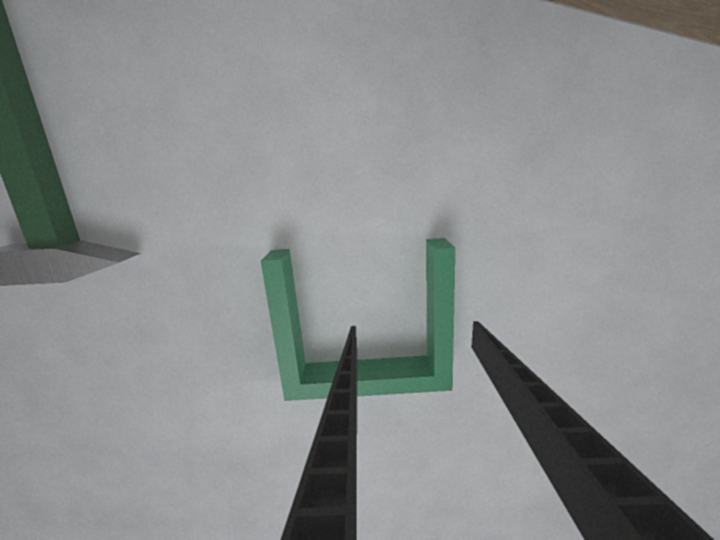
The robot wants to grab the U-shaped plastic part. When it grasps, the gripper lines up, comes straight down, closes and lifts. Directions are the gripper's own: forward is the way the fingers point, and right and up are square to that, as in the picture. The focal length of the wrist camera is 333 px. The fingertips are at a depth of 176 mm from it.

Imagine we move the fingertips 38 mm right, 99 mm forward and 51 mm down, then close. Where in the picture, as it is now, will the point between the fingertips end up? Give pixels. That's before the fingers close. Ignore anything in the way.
(439, 329)

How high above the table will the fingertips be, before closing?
9 mm

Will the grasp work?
Yes

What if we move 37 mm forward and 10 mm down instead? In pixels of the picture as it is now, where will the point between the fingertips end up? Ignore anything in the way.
(404, 321)

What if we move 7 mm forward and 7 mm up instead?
(412, 319)
